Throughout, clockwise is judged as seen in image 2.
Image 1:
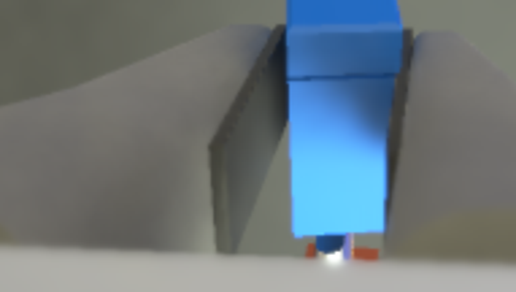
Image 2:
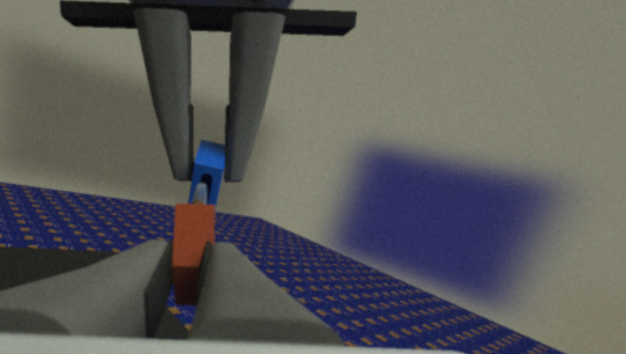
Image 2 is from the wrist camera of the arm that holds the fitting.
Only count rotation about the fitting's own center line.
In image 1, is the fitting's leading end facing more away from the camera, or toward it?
Toward
